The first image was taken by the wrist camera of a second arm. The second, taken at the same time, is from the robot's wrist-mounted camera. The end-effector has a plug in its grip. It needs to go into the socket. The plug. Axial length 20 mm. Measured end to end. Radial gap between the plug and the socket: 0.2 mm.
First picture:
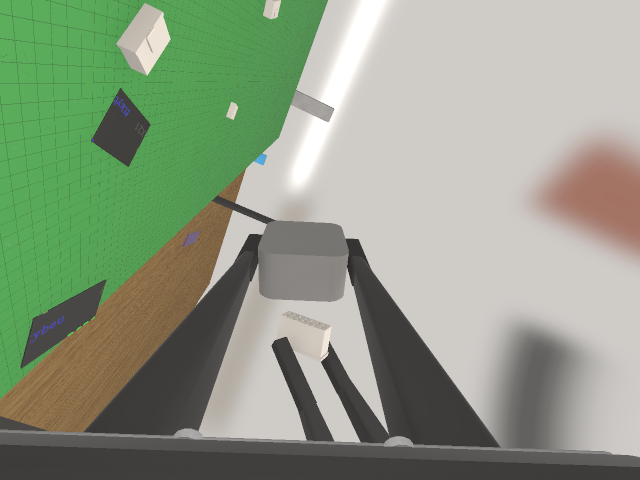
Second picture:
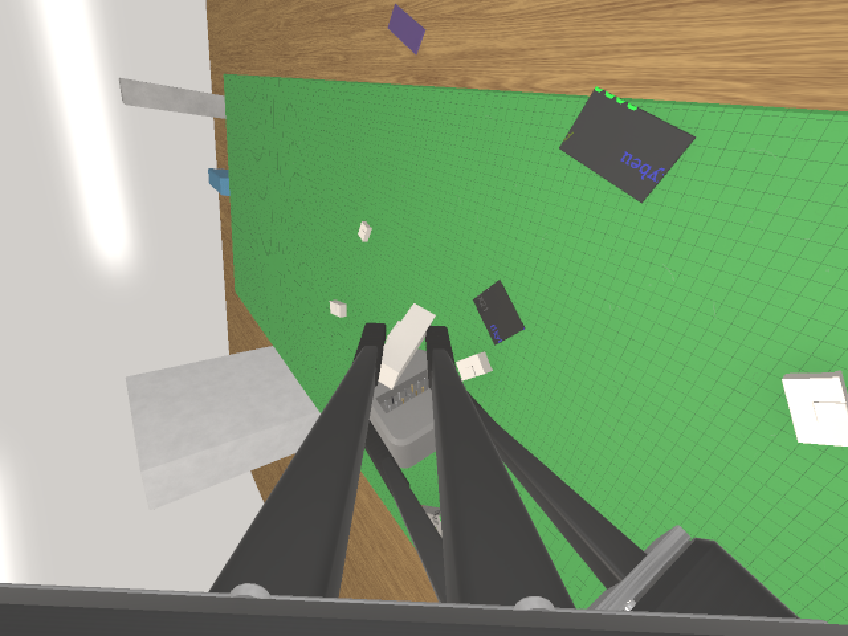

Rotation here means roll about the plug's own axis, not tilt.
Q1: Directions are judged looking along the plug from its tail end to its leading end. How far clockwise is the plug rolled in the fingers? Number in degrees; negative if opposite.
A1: 27
